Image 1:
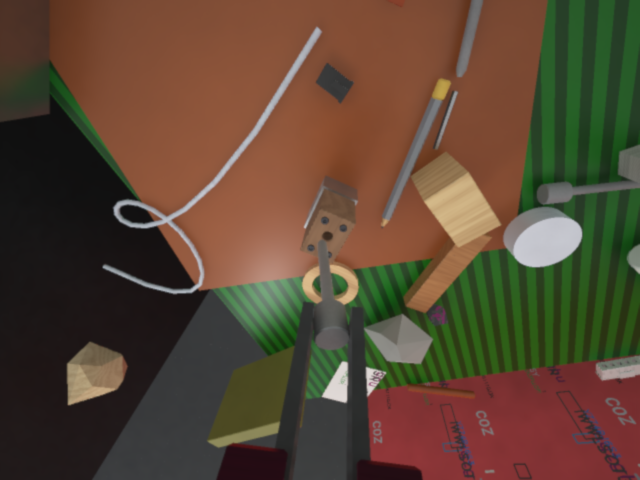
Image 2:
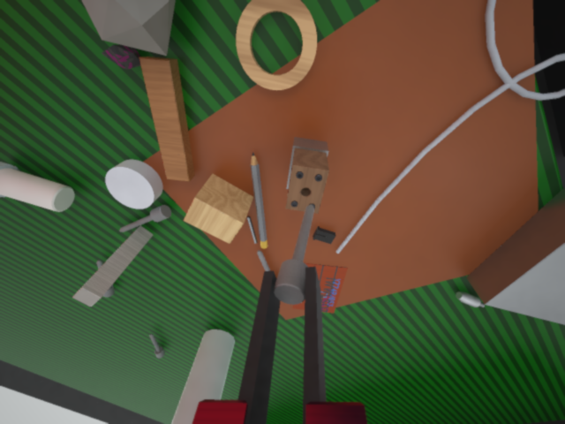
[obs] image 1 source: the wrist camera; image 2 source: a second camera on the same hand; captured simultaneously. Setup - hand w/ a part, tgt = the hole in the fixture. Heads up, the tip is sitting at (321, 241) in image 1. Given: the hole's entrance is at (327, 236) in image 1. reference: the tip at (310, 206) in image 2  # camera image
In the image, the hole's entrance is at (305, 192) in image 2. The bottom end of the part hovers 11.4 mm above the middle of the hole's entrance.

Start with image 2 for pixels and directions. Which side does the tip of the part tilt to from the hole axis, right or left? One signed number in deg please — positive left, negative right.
-8

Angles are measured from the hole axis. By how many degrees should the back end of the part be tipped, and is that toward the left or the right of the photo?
8°, toward the right.

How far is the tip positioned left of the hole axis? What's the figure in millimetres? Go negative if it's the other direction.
-3

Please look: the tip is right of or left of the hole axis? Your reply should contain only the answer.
right

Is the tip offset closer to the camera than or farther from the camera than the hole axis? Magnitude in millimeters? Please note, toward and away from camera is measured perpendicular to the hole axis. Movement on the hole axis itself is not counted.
farther, 3 mm

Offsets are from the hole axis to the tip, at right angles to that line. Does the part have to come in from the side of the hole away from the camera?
Yes

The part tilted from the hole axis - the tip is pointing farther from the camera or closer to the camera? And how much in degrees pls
closer, 1 degree

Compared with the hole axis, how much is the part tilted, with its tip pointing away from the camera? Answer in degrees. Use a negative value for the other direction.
-1

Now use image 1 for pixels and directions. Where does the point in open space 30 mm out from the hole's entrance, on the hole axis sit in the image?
(323, 267)

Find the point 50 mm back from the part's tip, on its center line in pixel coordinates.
(329, 308)

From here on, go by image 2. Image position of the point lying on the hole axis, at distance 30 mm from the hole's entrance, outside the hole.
(305, 219)

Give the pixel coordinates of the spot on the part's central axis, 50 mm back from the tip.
(295, 267)

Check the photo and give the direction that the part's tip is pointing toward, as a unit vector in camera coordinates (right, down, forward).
[0.23, -0.58, 0.78]

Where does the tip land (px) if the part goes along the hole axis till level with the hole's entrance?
(310, 196)

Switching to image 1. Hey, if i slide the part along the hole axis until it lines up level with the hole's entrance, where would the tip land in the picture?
(323, 230)
